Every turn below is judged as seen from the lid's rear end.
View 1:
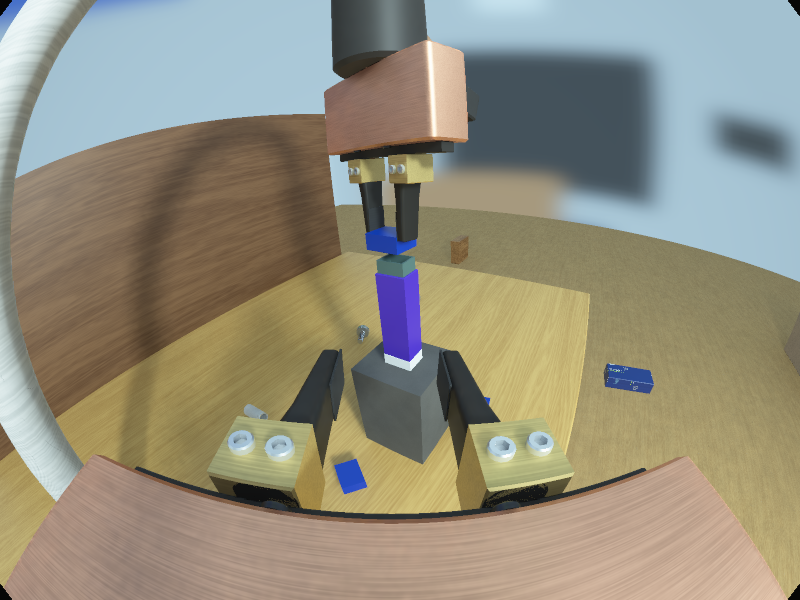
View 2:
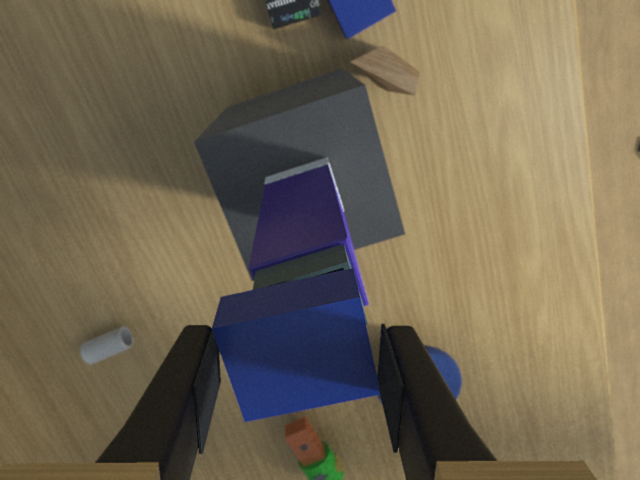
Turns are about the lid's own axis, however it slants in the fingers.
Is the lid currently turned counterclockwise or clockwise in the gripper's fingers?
counterclockwise
